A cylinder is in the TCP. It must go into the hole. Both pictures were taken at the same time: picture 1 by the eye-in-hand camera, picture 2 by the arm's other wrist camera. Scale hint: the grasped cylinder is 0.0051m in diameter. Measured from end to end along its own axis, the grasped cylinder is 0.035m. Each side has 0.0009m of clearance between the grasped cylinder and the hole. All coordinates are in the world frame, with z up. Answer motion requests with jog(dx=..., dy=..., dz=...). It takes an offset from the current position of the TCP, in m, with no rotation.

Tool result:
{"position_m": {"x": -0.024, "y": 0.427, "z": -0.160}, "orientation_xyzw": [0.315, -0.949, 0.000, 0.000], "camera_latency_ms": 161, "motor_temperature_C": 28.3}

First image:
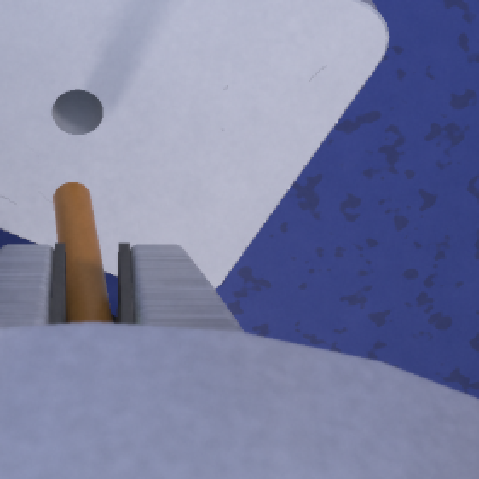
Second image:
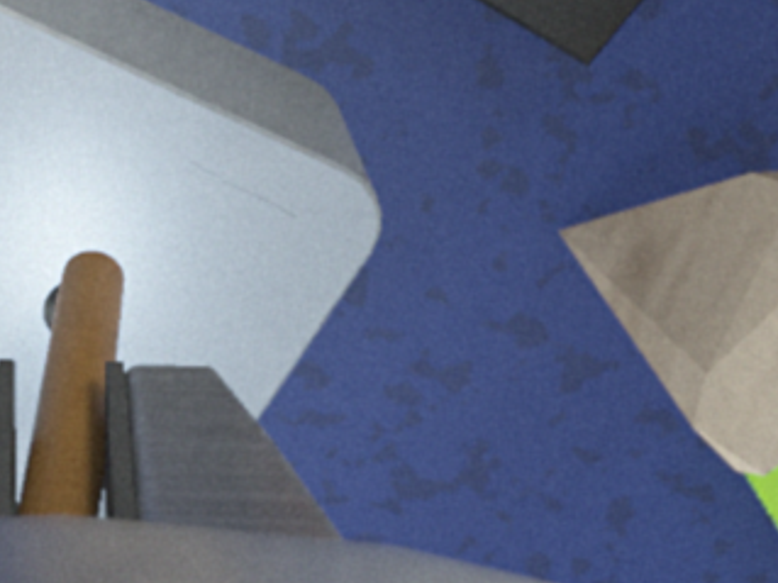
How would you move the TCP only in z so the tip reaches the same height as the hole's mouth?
jog(dx=0.000, dy=0.000, dz=-0.008)
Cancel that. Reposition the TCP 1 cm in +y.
jog(dx=0.000, dy=0.010, dz=0.000)
